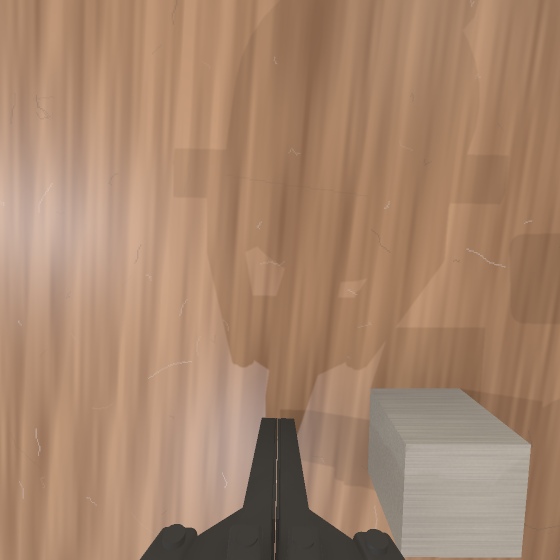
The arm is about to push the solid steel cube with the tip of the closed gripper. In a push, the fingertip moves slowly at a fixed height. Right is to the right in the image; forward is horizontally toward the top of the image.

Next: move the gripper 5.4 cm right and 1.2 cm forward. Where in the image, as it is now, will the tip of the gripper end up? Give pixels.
[423, 412]

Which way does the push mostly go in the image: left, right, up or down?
right

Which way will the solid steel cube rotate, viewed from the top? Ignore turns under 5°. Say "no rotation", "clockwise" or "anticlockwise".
clockwise

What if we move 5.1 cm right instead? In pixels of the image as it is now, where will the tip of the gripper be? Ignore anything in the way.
[413, 443]

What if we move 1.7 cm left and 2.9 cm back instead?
[234, 513]

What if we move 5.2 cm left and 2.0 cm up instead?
[109, 482]
